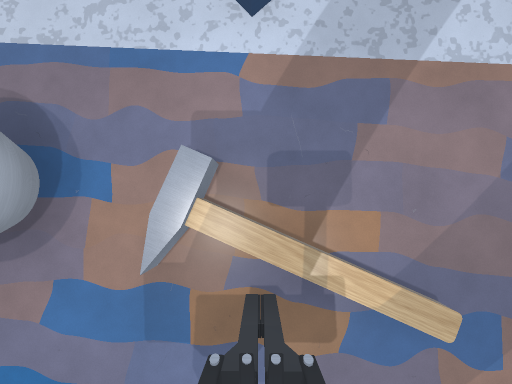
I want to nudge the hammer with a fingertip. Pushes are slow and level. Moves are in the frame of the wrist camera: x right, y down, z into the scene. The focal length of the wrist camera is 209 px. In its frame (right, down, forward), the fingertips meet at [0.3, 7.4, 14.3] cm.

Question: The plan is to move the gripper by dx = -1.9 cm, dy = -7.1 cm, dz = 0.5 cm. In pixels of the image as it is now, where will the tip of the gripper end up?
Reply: [234, 196]

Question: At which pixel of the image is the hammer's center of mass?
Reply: [197, 208]

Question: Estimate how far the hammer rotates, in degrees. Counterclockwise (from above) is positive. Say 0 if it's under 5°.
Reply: 43

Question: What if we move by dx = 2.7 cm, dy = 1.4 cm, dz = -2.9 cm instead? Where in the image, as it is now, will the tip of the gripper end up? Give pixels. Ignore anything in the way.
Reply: [311, 354]
